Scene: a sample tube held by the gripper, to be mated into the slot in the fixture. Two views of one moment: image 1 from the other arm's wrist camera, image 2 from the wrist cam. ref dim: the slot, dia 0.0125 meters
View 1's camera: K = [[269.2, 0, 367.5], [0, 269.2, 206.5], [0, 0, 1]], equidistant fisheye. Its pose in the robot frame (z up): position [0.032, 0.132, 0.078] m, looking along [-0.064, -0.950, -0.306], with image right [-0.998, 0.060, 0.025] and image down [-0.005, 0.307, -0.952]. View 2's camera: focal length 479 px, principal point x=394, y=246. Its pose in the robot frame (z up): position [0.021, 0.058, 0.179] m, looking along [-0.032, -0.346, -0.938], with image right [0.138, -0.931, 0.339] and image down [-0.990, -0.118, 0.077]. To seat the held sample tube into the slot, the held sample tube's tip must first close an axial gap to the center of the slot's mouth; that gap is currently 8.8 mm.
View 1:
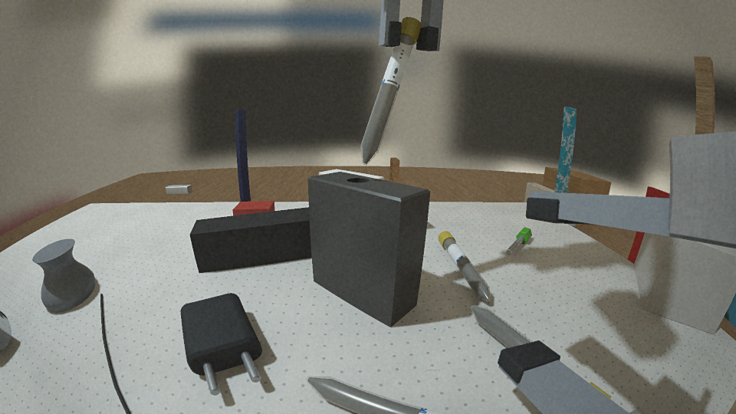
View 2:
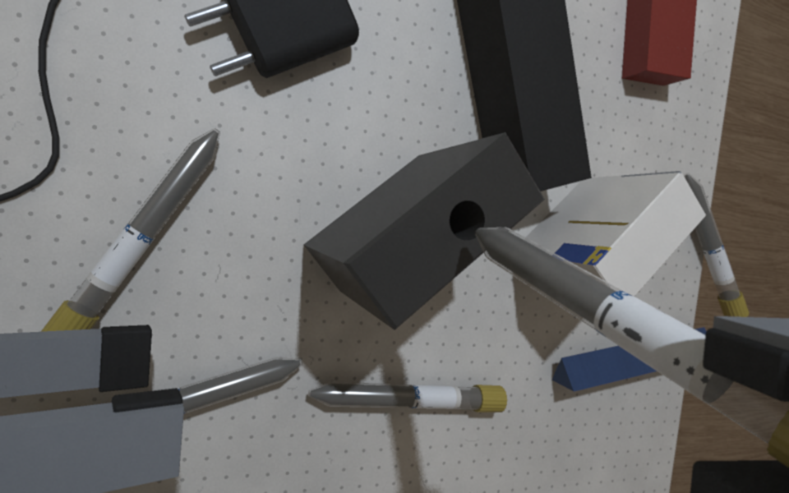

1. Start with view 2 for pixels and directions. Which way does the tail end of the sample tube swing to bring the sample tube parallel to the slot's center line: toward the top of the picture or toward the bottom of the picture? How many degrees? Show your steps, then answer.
Leading end at x=478, y=232
50 mm back along its center line: x=622, y=318
If it were straight, that would be at x=607, y=244
The difference has a component of 75.3 px toward the bottom of the picture
At about 4.92 px/mm, that's 75.3 / 4.92 = 15.3 mm
Its tail end leans asin(15.3 / 50) = 18° that way, so its leading end points toward the top of the picture
Answer: Up, 18 degrees
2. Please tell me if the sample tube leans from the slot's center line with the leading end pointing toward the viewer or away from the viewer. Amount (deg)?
Toward, 11 degrees
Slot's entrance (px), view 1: x=358, y=180
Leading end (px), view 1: x=364, y=164
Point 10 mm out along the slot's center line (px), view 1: x=358, y=162
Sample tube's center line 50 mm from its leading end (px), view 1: x=391, y=82
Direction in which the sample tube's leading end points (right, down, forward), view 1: [-0.30, 0.95, 0.08]
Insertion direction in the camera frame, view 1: [-0.02, 0.95, 0.31]
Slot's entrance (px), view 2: x=467, y=220
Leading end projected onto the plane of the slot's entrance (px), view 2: x=464, y=230
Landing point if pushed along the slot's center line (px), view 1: x=364, y=180
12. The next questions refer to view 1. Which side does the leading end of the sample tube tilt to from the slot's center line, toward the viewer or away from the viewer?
Toward
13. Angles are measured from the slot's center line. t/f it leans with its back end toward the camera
false
